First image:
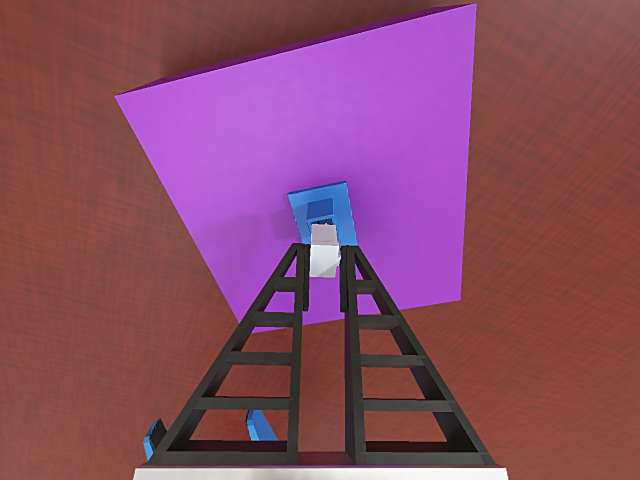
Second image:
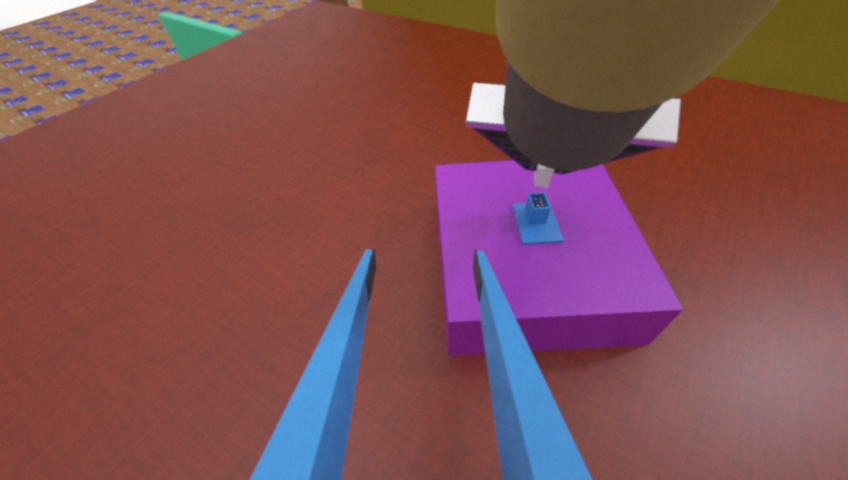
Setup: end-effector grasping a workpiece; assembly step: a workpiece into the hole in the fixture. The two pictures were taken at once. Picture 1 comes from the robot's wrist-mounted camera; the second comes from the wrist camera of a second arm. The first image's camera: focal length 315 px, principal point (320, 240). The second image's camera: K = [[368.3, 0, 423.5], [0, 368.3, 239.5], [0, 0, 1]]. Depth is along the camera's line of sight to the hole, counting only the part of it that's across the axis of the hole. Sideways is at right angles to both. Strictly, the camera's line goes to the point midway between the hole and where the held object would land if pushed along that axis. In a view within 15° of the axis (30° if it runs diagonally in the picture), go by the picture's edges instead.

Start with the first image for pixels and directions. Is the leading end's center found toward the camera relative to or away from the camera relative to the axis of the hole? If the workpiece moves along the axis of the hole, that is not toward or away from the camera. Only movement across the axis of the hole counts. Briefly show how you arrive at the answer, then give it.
The first image: leading end at (322, 237), hole at (324, 232)
The second image: leading end at (541, 181), hole at (539, 200)
Let g be the gap along the axis, d the offset away from the first image's camera, and s the offset to the right in the first image
s ≈ -0.7 mm
In the first image it looks 1.9 mm out along the axis: 0.55 g + 0.83 d = 1.9
In the second image it looks 11.7 mm out along the axis: 0.74 g - 0.65 d + 0.15 s = 11.7
Solving: g = 11.4 mm, d = -5.2 mm
Answer: Toward
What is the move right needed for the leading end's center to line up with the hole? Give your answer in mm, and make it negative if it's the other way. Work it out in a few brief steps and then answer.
Leading end at (322, 237), hole at (324, 232)
Gap along the axis ≈ 11.3 mm
Pushed straight in, it lands at (321, 221)
Its miss has a component of 1.7 px left
Scale that way ≈ 2.49 px/mm
Offset = 1.7 / 2.49 = 0.7 mm
Answer: 0.7
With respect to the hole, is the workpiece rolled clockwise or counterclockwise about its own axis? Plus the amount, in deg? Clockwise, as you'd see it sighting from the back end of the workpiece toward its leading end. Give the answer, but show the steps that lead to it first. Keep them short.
Across its leading end, its midline runs from (310, 237) to (333, 238)
Matched to the hole, that would run from (311, 239) to (333, 235)
So it's rolled about 16° clockwise
Answer: Clockwise, 16°
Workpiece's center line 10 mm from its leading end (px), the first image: (323, 254)
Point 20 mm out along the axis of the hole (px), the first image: (325, 263)
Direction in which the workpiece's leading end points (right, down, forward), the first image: [-0.02, -0.57, 0.82]
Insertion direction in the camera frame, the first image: [-0.02, -0.57, 0.82]
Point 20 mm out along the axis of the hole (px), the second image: (545, 175)
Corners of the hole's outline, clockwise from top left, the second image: (530, 194), (544, 193), (548, 206), (534, 207)
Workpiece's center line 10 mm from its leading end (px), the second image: (544, 168)
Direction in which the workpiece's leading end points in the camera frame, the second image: [0.05, 0.65, 0.76]
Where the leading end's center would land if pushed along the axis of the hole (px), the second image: (537, 194)
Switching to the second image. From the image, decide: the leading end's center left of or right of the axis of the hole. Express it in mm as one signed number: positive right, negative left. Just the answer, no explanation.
-1.8
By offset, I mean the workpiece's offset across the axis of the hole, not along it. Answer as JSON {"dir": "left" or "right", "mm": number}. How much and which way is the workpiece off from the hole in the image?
{"dir": "left", "mm": 1.8}
